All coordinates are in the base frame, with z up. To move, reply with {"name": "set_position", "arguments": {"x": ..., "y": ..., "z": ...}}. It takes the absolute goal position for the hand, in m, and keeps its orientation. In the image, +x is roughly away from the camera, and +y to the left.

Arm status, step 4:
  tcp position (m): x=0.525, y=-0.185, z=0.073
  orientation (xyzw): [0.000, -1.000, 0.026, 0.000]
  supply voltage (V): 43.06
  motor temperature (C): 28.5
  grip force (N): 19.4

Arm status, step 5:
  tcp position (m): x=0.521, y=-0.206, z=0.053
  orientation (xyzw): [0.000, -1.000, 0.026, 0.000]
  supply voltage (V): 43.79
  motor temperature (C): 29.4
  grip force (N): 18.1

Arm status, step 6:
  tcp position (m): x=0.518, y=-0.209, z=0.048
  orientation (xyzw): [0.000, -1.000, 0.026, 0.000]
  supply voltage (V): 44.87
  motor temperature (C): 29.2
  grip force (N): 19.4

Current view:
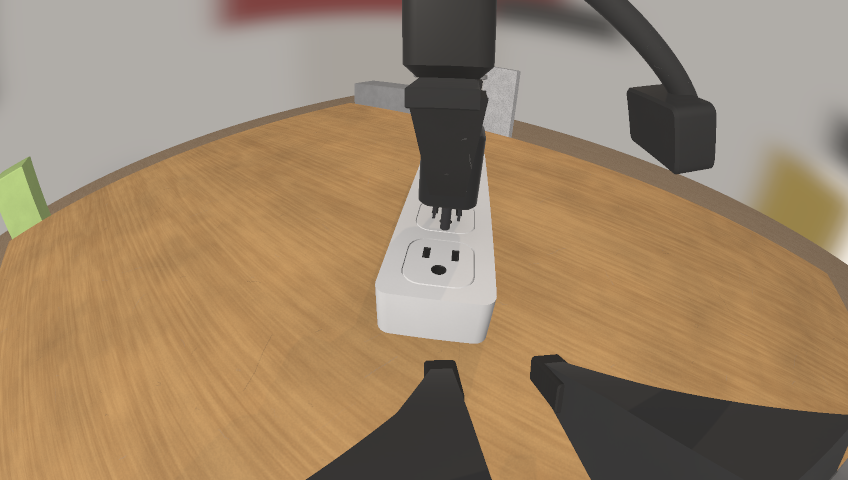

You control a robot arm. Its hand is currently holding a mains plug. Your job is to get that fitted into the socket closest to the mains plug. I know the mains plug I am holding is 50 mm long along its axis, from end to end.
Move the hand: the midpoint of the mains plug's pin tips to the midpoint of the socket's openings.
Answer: {"name": "set_position", "arguments": {"x": 0.525, "y": -0.209, "z": 0.048}}
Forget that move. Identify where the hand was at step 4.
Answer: x=0.525, y=-0.185, z=0.073
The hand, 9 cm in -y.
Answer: {"name": "set_position", "arguments": {"x": 0.518, "y": -0.299, "z": 0.048}}
